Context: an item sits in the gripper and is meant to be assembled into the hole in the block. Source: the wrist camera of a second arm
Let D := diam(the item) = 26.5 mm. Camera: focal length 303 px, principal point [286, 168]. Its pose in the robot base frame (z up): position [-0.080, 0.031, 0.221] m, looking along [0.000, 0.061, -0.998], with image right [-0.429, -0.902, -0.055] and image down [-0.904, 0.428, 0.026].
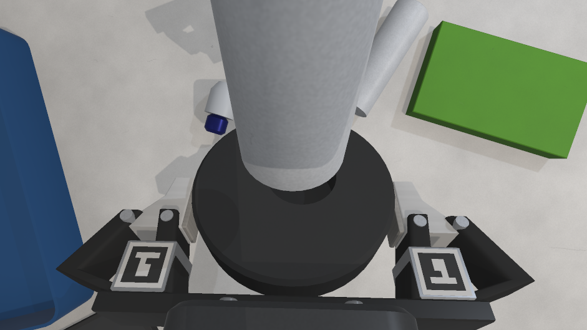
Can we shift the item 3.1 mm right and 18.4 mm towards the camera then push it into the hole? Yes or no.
No. That move goes the wrong way. Shift the item 3.1 mm right and 18.4 mm away from the camera. Then slide it straight in.

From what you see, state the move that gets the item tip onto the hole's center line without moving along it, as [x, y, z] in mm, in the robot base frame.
[11.5, -9.2, -11.3]

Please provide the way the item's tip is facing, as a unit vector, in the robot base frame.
[-0.52, 0.30, -0.80]

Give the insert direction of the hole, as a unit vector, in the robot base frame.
[-0.54, 0.30, -0.79]
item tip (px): [292, 146]
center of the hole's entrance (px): [301, 174]
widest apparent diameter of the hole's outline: 70 px
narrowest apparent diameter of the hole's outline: 57 px
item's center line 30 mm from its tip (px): [295, 38]
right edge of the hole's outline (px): [336, 175]
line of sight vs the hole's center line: 35°
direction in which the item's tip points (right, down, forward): [0.00, 0.58, 0.81]
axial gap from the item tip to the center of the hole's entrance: 37.8 mm
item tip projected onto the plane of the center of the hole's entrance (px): [291, 215]
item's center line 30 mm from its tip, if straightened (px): [293, 36]
